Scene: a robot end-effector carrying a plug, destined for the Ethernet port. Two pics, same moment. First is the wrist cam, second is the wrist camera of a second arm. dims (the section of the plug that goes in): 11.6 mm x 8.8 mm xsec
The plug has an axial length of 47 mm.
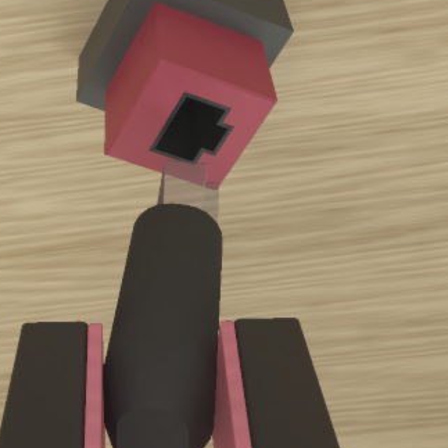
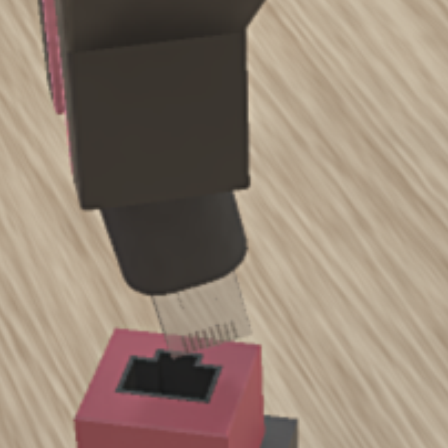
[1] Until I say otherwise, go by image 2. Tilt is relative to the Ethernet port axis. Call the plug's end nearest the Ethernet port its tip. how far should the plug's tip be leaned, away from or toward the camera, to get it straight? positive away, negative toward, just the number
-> -10°
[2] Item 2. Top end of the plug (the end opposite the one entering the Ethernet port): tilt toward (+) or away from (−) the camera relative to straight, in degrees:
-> 10°
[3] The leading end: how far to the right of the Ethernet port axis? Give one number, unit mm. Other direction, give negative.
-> 5.8
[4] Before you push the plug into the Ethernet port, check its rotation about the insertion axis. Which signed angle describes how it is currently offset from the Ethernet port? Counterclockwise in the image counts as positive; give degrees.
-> +24°
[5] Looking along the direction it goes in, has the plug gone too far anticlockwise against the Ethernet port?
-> Yes
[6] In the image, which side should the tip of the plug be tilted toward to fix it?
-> Left
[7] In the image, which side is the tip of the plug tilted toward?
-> Right
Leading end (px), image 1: (184, 192)
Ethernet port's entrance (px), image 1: (189, 129)
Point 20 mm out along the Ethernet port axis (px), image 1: (200, 222)
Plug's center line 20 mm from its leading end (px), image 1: (174, 276)
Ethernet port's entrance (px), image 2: (169, 379)
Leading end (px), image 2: (207, 331)
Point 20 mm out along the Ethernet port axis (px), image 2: (160, 263)
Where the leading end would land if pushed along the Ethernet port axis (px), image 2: (210, 378)
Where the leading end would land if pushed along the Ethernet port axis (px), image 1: (181, 155)
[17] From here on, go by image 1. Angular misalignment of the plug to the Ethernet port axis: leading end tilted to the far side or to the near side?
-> Far side
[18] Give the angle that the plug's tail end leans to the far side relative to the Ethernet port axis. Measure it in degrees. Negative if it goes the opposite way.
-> -12
